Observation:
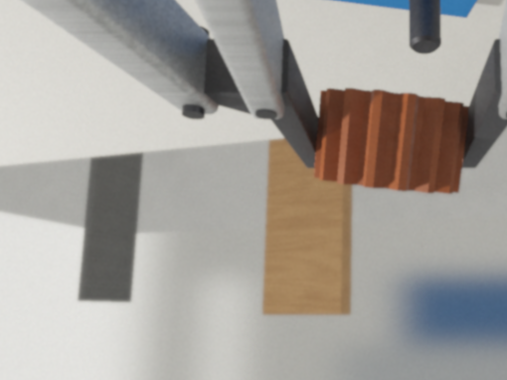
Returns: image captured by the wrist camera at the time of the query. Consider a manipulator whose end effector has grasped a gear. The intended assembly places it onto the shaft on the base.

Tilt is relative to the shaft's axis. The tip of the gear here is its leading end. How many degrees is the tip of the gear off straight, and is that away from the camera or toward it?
19°, toward the camera
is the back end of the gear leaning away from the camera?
yes
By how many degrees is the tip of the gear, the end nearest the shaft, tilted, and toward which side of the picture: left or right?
7° to the right
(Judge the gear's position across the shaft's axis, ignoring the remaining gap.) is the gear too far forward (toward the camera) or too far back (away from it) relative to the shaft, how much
too far forward, 4 mm
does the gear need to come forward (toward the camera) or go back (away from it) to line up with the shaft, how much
back, 4 mm
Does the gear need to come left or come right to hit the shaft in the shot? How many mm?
Right, 9 mm
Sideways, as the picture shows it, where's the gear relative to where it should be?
Too far left
